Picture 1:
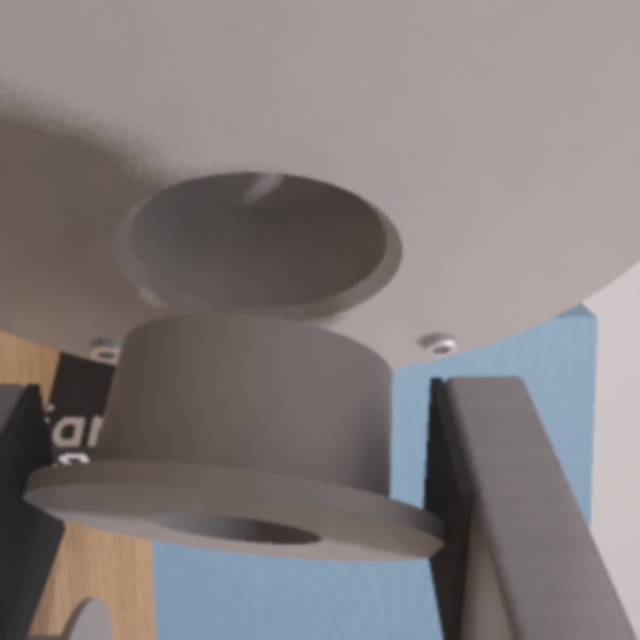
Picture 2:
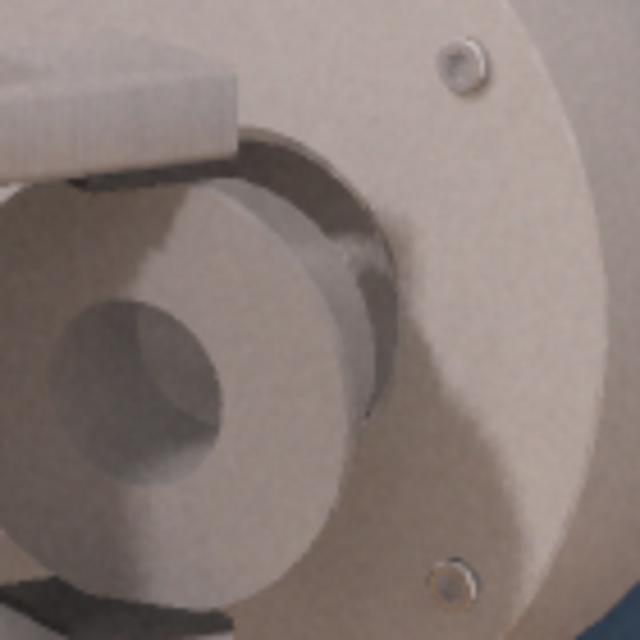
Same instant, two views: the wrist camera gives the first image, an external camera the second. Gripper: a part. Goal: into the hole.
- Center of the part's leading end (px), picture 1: (257, 367)
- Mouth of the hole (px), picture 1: (259, 260)
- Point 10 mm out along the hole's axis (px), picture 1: (256, 326)
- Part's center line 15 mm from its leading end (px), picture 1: (240, 490)
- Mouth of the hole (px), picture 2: (244, 307)
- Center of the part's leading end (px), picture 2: (221, 337)
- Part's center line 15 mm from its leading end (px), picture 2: (154, 380)
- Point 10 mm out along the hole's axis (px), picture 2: (195, 325)
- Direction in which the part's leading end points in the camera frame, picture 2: [0.56, -0.36, 0.75]
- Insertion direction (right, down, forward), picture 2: [0.62, -0.25, 0.74]
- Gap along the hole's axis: 13.2 mm
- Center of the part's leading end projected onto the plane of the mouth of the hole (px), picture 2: (286, 314)
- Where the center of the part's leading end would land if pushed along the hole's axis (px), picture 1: (260, 279)

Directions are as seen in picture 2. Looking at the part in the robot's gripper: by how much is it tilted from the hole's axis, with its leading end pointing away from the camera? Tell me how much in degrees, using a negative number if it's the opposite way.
1.5

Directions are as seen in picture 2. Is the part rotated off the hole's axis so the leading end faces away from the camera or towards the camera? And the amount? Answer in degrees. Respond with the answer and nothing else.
Away, 1.5°

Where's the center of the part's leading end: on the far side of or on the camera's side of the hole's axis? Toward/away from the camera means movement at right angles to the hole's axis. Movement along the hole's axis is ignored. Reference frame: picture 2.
Camera's side

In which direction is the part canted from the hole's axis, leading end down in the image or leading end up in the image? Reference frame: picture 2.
Up

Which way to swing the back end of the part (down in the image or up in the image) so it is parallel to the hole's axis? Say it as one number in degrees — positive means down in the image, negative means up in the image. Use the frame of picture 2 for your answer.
-7.2

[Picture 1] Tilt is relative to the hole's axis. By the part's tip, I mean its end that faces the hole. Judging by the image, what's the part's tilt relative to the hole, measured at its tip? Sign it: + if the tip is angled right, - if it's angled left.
5.7°

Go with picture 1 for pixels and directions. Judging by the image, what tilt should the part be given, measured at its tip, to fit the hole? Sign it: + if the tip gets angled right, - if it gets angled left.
-5.7°

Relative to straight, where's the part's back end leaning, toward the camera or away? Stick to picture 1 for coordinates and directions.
It's leaning away from the camera.

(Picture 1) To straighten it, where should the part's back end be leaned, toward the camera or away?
It should be leaned toward the camera.
